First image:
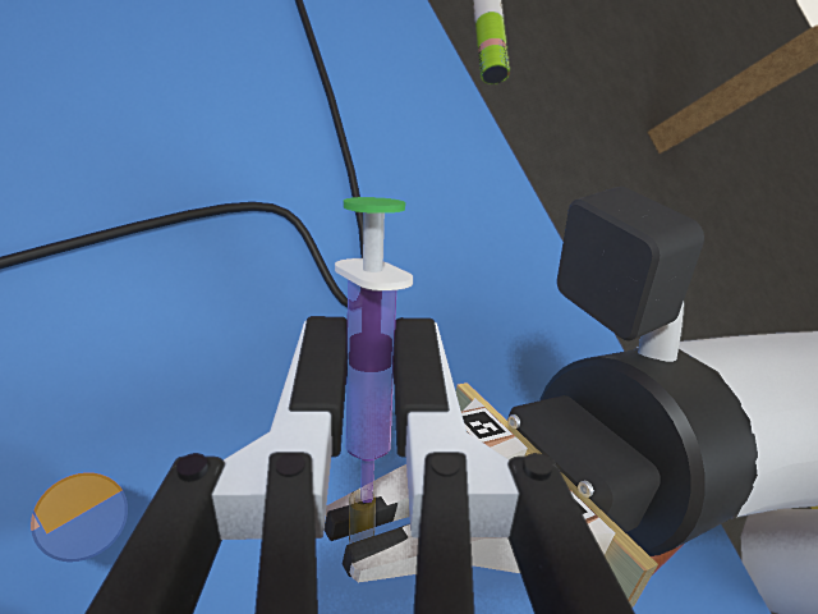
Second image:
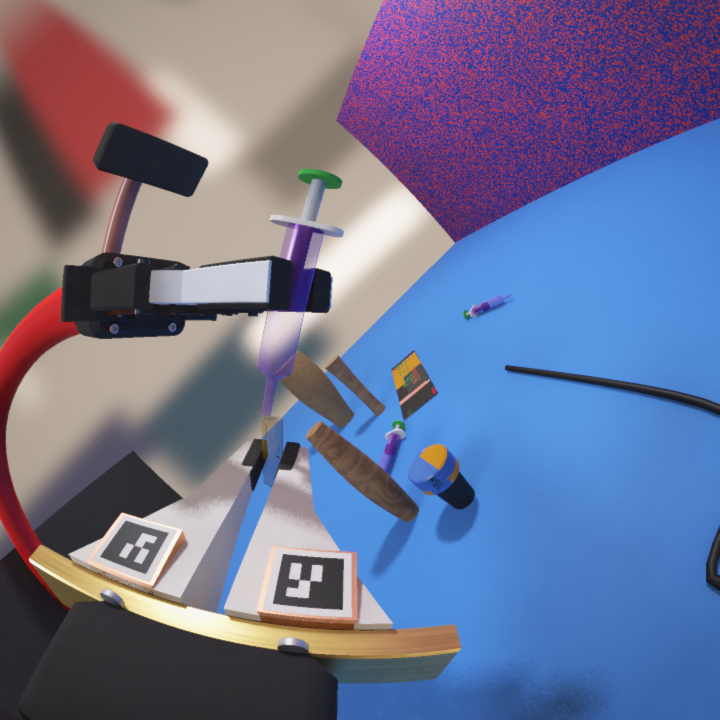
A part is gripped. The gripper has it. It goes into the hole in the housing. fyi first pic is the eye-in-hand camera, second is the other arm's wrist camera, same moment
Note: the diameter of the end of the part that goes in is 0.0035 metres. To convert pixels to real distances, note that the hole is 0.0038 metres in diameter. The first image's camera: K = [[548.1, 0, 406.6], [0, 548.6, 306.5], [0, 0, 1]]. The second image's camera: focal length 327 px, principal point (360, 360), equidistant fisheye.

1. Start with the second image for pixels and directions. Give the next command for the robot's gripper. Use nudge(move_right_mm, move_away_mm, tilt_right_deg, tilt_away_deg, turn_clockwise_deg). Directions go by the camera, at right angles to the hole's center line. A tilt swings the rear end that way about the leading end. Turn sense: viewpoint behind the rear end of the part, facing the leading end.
nudge(1.9, -0.1, -9, 9, 0)
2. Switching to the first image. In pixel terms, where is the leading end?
(366, 499)
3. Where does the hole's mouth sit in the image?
(362, 498)
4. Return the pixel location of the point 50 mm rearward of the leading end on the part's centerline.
(371, 314)
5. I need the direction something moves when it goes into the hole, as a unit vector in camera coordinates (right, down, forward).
[-0.05, 0.86, 0.51]
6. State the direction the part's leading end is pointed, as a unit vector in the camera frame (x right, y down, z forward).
[-0.04, 0.95, 0.31]
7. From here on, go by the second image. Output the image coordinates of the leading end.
(266, 414)
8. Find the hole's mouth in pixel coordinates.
(272, 418)
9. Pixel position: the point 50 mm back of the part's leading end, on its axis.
(298, 257)
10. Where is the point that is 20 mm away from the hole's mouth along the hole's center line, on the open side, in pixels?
(273, 357)
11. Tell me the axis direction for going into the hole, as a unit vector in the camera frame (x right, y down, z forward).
[-0.06, 0.99, 0.12]
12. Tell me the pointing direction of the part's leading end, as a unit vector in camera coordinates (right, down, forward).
[-0.25, 0.95, 0.21]
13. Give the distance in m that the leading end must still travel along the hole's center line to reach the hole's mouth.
0.0015 m
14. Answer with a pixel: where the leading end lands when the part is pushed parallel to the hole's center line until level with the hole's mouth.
(266, 418)
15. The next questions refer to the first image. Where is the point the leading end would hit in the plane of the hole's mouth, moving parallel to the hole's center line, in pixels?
(366, 503)
